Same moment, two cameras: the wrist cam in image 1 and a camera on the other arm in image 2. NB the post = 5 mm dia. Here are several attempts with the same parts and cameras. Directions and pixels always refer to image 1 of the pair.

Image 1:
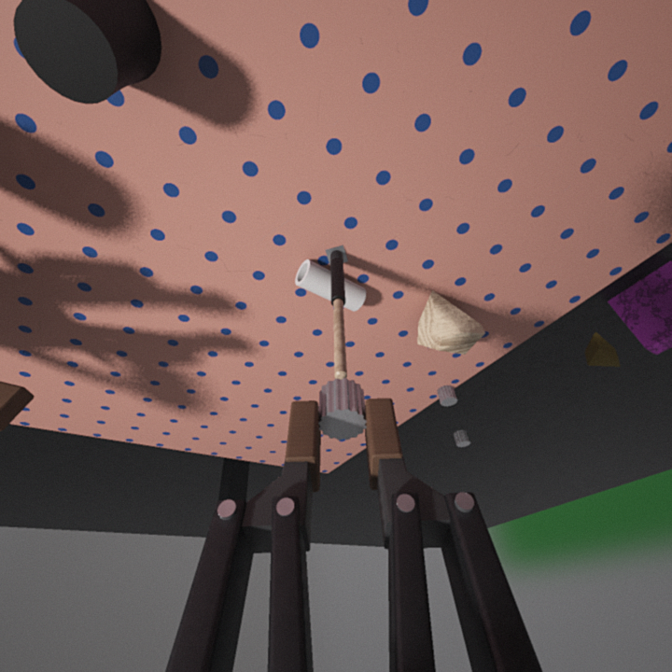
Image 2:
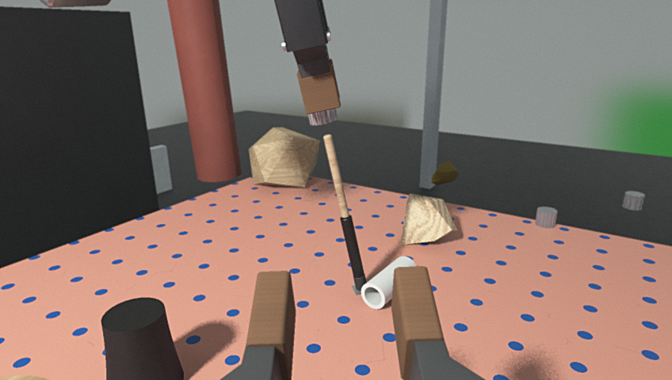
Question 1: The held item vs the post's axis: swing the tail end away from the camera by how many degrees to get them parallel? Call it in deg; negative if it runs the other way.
0.0
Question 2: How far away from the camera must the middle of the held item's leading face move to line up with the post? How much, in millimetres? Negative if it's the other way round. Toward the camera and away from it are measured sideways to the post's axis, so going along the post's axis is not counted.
0.0
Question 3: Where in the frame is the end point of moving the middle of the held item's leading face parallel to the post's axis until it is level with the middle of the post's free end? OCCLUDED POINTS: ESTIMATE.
[340, 377]
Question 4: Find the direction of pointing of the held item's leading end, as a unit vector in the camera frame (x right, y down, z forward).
[-0.02, -0.61, 0.79]

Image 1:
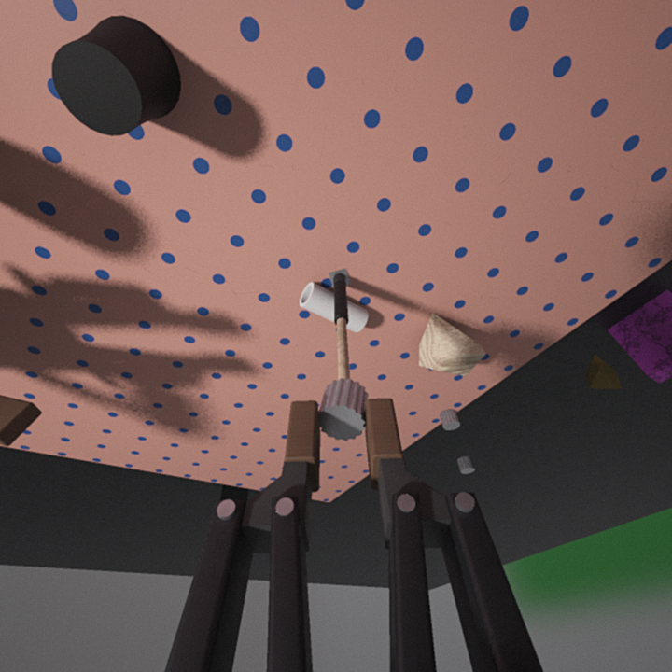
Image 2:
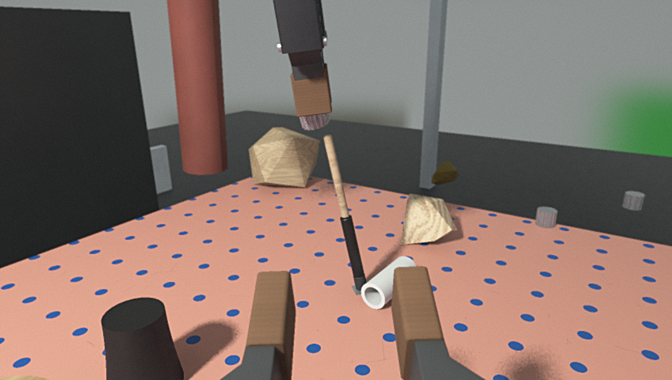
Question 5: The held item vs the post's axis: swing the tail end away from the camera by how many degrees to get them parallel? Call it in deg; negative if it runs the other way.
2.0
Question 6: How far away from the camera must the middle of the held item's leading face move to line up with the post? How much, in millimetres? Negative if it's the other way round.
4.9
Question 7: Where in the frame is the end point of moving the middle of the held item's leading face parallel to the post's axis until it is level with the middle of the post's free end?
[345, 381]
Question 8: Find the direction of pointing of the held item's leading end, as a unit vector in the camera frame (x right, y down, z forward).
[0.15, -0.52, 0.84]
